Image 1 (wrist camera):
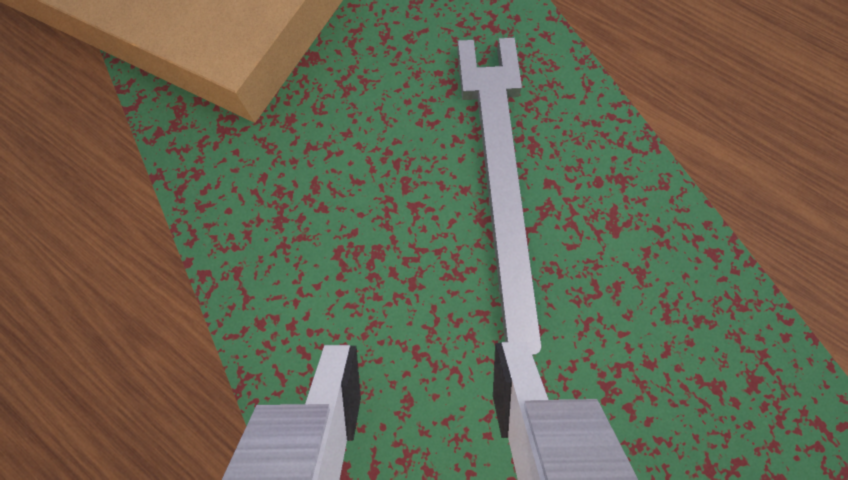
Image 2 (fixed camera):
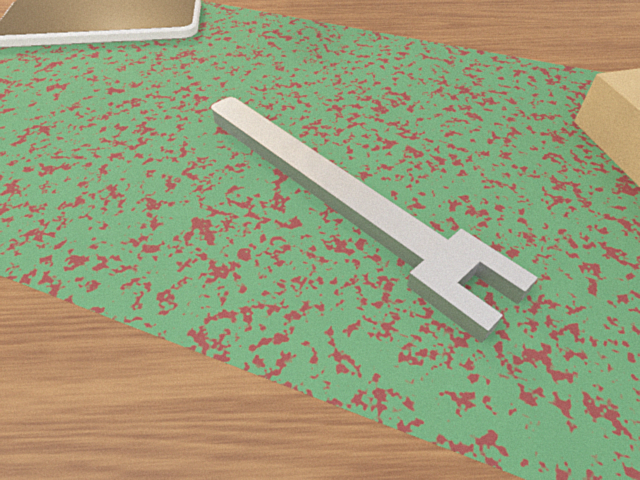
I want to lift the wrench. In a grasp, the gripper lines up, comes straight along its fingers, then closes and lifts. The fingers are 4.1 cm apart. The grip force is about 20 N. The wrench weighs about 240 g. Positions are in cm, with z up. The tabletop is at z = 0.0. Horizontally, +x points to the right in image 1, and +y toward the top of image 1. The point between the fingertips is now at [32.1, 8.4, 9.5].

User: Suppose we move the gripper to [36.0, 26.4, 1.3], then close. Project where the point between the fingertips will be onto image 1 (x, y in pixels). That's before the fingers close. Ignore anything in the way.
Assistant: [490, 61]

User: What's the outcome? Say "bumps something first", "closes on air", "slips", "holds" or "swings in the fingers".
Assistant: holds
